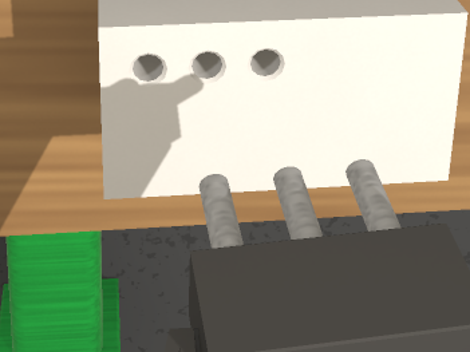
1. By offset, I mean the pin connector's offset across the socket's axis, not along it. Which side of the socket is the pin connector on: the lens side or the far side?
the lens side
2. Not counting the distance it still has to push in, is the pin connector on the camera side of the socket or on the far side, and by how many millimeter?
On the camera side, 1 mm.
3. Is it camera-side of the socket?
Yes.
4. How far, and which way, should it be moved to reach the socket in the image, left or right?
9 mm left
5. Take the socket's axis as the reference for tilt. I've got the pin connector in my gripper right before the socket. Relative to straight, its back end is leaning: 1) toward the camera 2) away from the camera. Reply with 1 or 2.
2
